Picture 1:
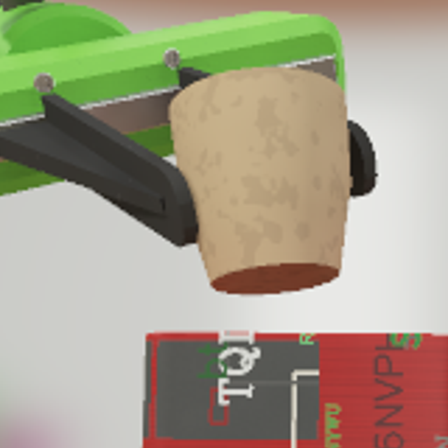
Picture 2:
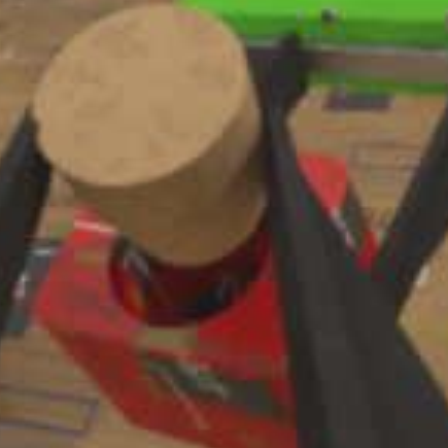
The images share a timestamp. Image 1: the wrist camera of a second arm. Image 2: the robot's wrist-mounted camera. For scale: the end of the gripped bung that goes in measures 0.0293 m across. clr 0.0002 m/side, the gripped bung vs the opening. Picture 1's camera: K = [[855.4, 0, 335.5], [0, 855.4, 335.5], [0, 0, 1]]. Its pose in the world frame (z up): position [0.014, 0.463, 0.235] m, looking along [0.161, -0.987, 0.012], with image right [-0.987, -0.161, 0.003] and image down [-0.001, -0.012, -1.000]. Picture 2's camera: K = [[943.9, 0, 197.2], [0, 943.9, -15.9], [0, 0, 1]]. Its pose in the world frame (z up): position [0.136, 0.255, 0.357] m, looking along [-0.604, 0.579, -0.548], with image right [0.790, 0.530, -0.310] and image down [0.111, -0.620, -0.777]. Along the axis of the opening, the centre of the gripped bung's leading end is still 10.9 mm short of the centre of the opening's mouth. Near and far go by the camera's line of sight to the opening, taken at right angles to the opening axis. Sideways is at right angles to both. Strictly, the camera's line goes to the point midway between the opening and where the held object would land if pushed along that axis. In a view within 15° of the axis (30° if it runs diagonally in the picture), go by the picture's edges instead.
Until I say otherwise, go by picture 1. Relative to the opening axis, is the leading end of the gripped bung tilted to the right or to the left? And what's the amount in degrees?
7 degrees right
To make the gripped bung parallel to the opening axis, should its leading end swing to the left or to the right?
Left
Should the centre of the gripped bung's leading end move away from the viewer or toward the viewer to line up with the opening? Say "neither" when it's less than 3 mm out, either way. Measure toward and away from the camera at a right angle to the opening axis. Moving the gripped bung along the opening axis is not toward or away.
neither
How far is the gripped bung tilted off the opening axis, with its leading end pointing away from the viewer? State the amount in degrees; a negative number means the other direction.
-4
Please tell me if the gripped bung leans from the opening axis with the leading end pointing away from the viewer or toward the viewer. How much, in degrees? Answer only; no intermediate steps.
4 degrees toward
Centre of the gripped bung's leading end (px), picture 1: (275, 280)
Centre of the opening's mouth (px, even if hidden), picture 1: (305, 345)
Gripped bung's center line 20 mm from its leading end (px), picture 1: (264, 168)
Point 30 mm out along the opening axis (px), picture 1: (307, 174)
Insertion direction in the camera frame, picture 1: [-0.01, 1.00, -0.10]
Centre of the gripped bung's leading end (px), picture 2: (196, 201)
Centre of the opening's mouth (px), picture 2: (188, 246)
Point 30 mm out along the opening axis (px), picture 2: (117, 136)
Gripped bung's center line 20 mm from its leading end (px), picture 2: (160, 132)
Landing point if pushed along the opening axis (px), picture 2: (219, 239)
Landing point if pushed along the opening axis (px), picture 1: (274, 344)
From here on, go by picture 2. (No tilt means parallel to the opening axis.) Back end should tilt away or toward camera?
away
